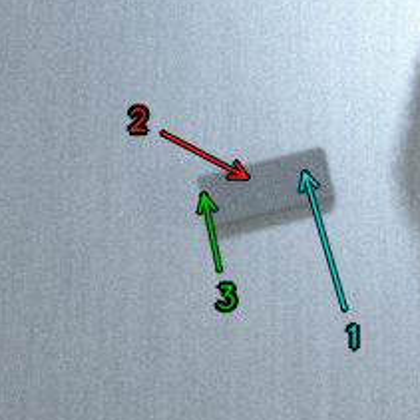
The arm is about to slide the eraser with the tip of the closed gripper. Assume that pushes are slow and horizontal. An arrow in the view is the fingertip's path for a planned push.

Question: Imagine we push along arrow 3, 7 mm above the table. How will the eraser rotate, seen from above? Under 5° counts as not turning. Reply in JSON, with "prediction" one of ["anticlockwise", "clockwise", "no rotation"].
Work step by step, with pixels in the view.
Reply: The push goes from [219, 270] to [203, 195].
In the view, it goes mostly up.
The center of mass is at [267, 188].
The push's line passes left of the center of mass.
Pushing up, left of the center of mass, turns it clockwise.
Answer: {"prediction": "clockwise"}
